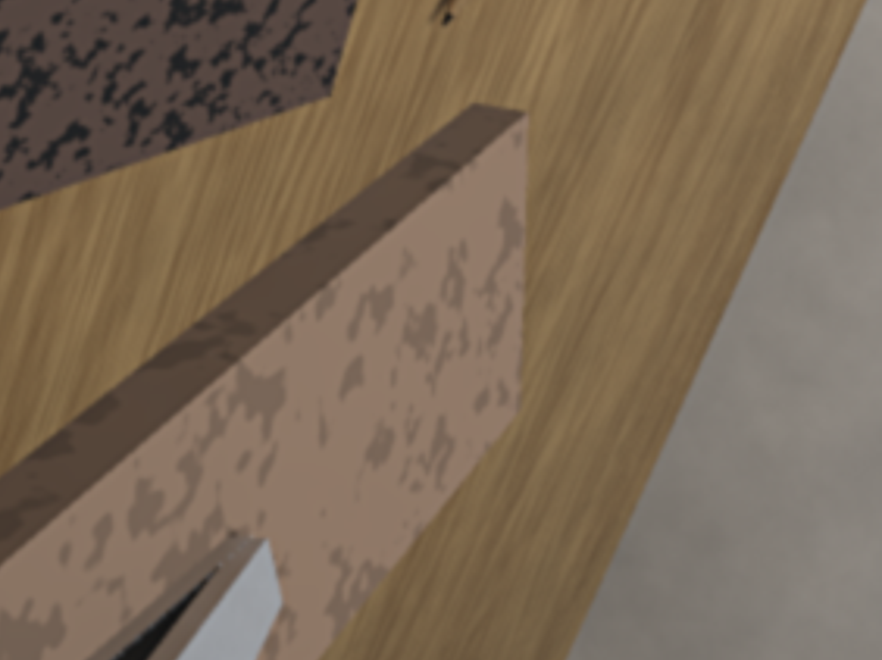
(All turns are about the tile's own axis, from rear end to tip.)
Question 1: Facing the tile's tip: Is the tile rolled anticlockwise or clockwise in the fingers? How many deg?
9 deg anticlockwise

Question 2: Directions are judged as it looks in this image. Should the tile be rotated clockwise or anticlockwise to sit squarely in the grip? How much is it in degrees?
9 deg anticlockwise

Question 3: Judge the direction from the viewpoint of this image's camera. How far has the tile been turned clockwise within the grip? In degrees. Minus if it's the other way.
+9

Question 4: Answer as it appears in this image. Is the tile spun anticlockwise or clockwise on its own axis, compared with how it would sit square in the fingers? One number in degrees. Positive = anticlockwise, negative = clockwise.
-9
